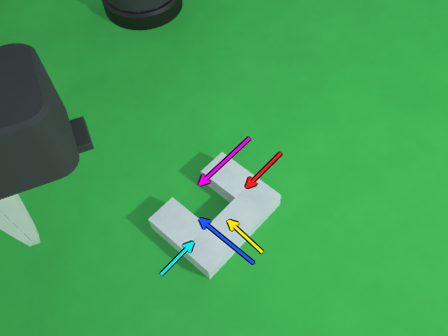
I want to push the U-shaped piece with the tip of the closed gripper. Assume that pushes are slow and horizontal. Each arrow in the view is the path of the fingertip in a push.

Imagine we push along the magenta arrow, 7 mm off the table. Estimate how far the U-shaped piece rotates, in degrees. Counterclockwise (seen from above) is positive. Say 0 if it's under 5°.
25
